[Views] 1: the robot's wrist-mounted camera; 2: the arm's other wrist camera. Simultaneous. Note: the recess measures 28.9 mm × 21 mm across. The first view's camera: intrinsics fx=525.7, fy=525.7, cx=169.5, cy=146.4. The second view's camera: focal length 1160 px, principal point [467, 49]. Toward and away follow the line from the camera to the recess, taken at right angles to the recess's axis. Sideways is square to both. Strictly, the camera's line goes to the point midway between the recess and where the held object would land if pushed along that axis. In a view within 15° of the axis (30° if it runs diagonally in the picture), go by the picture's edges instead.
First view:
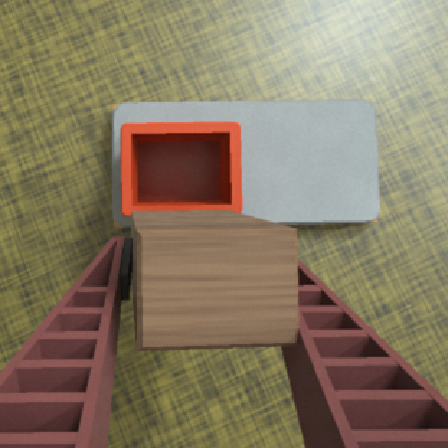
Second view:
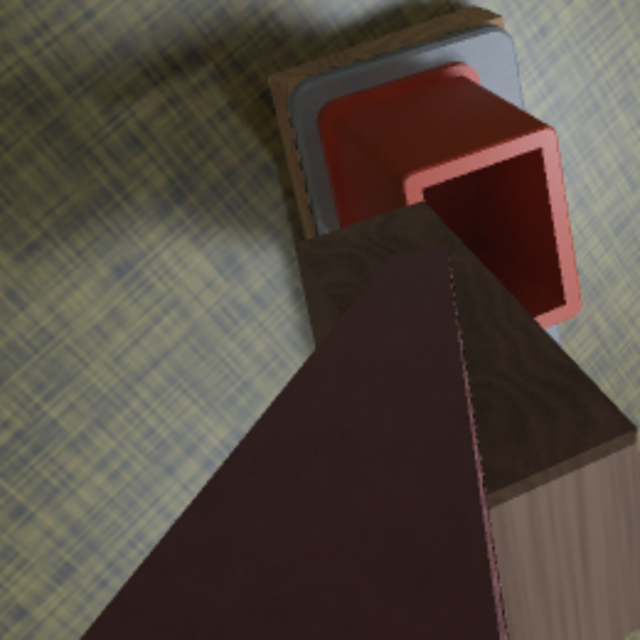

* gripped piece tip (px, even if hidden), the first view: [181, 246]
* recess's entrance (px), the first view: [181, 168]
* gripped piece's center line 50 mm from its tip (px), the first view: [209, 279]
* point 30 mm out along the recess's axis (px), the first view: [184, 164]
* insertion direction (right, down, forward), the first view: [0.00, 0.07, 1.00]
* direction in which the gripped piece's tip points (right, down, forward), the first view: [-0.09, 0.06, 0.99]
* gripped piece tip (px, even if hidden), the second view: [371, 298]
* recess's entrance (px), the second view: [497, 249]
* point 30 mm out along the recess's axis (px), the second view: [595, 332]
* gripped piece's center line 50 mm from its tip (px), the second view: [527, 512]
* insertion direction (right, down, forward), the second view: [-0.42, -0.23, 0.88]
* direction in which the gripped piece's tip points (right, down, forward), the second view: [-0.43, -0.31, 0.85]
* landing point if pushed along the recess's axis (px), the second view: [368, 295]
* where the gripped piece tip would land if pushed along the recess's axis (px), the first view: [180, 245]
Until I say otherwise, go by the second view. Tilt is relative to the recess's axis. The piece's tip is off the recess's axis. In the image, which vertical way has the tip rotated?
Up
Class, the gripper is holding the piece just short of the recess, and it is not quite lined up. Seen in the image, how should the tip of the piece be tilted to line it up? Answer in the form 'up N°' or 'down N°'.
down 3°
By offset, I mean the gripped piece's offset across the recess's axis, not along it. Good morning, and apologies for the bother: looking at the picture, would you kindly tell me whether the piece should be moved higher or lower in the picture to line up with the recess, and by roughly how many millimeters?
Higher, by 18.9 mm
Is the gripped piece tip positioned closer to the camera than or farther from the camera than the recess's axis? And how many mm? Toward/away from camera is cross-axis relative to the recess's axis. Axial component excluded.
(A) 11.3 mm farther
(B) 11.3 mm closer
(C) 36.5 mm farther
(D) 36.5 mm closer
B
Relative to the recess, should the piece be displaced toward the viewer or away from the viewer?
Away from the viewer
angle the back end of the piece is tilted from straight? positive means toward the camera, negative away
-4°
